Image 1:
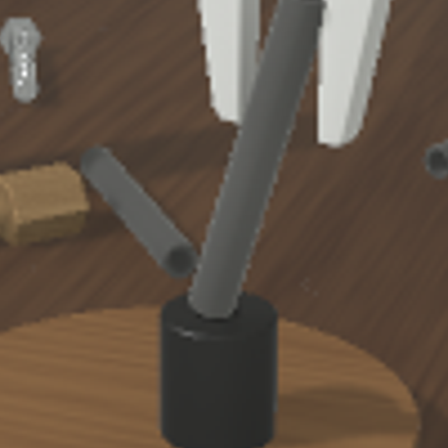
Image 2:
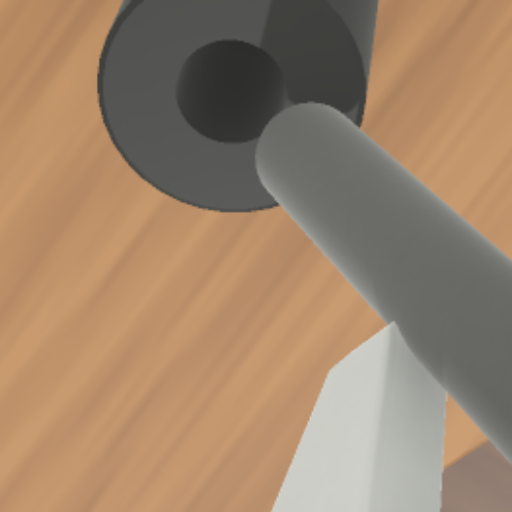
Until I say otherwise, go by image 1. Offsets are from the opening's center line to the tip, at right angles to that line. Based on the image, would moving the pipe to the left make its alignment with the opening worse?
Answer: Yes
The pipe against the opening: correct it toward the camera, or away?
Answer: away
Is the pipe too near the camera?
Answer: Yes
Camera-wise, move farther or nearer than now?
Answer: Farther
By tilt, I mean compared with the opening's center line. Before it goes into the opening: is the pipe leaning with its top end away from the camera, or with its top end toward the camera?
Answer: toward
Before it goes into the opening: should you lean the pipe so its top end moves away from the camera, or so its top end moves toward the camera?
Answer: away
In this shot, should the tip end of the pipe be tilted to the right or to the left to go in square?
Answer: It should be tilted to the right.
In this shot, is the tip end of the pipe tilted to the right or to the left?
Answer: It's tilted to the left.
